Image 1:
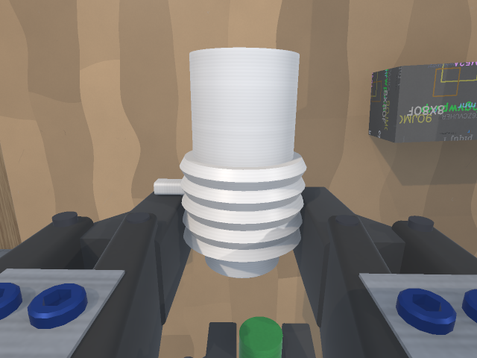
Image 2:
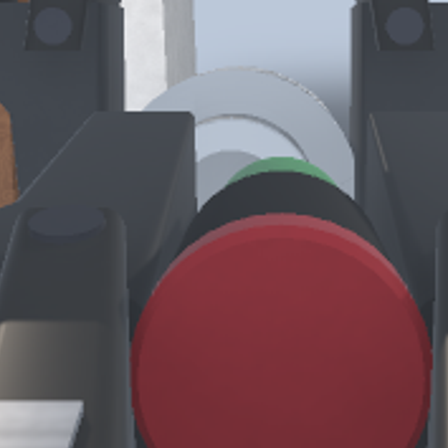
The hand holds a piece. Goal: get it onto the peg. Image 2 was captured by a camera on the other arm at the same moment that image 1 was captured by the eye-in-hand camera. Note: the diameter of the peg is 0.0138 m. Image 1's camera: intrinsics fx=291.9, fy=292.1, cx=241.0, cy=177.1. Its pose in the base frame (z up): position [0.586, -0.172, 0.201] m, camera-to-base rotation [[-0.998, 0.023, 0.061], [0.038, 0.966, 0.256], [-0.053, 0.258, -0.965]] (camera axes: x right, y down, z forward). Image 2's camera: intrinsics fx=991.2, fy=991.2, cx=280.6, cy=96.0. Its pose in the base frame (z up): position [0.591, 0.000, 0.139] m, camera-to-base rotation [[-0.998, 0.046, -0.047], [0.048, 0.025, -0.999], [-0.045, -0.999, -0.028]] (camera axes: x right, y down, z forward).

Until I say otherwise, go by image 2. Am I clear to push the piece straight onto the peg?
Not yet. Shift the piece 6.3 mm right and 2.4 mm up in the image. Then slide it straight on.
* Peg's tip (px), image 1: (260, 332)
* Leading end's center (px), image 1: (241, 256)
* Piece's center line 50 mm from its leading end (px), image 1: (244, 81)
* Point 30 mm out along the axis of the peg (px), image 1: (263, 249)
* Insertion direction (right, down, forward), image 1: [-0.01, 0.96, 0.29]
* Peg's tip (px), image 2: (281, 224)
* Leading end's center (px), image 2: (231, 205)
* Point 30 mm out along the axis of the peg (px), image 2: (281, 182)
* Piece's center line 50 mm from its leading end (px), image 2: (245, 159)
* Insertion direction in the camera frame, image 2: [0.00, 0.06, -1.00]
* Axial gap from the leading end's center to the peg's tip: 26.0 mm
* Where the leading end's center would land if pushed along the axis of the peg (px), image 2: (218, 247)
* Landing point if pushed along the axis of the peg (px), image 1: (241, 326)
